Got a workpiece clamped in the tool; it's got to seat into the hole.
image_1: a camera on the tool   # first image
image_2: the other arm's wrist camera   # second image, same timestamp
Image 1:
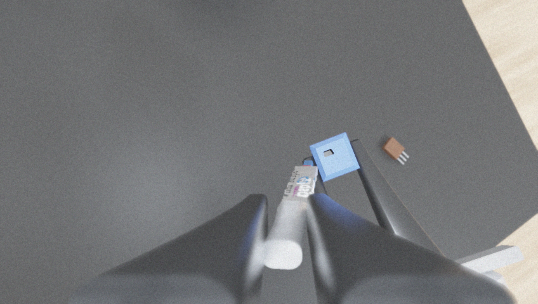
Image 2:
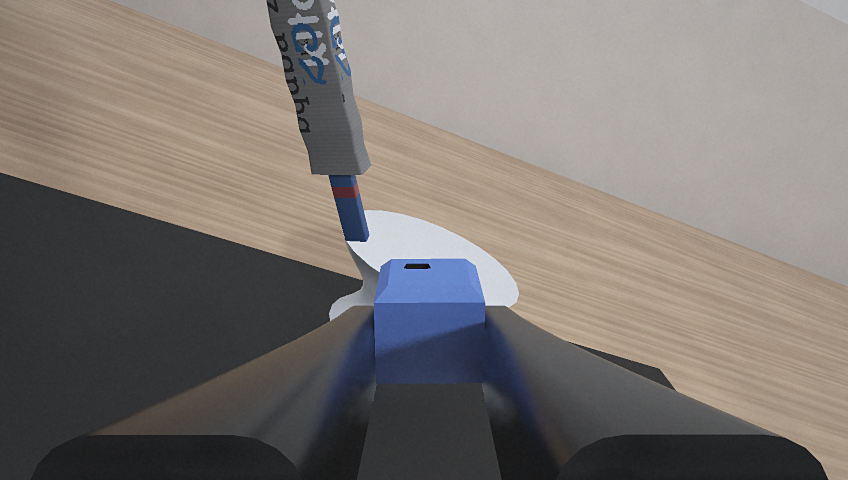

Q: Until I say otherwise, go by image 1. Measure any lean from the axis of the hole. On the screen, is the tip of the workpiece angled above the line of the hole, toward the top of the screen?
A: Yes
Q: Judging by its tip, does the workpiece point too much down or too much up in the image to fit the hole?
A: up
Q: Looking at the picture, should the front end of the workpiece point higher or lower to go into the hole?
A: lower
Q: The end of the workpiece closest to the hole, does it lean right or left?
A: It leans right.
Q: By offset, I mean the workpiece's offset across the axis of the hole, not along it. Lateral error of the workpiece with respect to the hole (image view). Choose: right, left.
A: Left
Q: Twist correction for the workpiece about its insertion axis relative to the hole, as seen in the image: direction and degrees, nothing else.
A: counterclockwise 21°
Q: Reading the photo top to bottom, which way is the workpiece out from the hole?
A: Toward the bottom
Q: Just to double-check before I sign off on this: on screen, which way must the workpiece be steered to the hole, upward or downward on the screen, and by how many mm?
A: Upward, 4.6 mm
